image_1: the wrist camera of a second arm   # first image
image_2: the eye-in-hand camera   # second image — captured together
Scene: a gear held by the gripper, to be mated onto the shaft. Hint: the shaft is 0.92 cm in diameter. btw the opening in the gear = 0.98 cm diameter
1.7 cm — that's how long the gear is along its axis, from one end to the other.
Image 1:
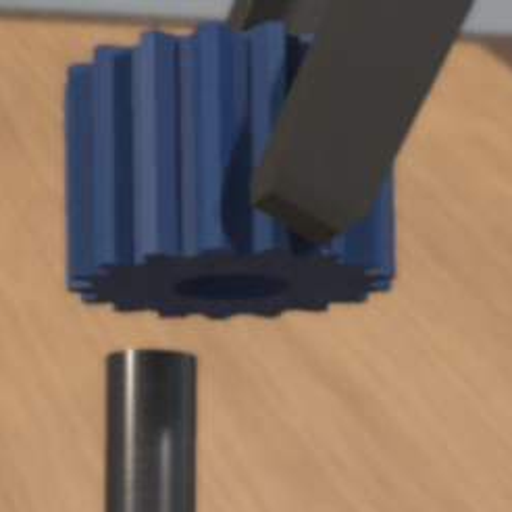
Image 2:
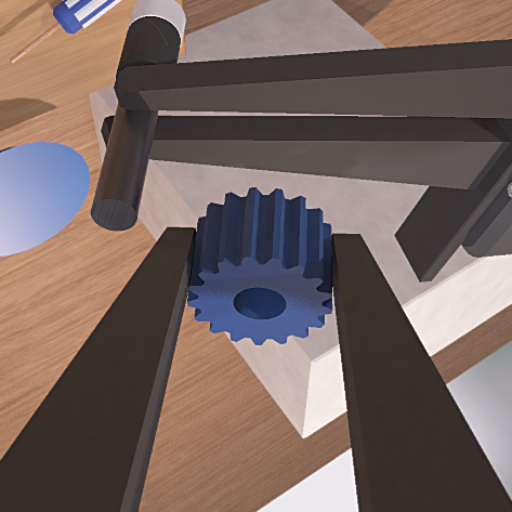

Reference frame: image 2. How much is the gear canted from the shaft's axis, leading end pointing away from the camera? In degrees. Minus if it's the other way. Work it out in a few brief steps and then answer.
If it were straight, the gear would be seen about 48° from end-on
It's seen about 49° from end-on
Its back end leans 49 - 48 = 1° further from the camera, so its leading end points nearer to the camera
=> -1

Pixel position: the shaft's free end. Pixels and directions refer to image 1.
(151, 357)

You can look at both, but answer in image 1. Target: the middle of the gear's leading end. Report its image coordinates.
(230, 287)

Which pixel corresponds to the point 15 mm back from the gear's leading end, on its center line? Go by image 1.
(227, 105)

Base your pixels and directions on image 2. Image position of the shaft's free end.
(113, 215)

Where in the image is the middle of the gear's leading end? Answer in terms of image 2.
(264, 234)

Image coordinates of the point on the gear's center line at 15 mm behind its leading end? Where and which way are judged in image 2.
(260, 295)

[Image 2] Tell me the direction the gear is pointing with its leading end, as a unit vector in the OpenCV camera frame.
[0.05, -0.73, 0.69]

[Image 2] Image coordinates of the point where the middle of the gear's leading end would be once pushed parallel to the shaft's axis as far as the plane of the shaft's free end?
(264, 232)

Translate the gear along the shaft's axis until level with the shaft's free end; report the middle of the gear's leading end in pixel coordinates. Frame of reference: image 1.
(230, 296)
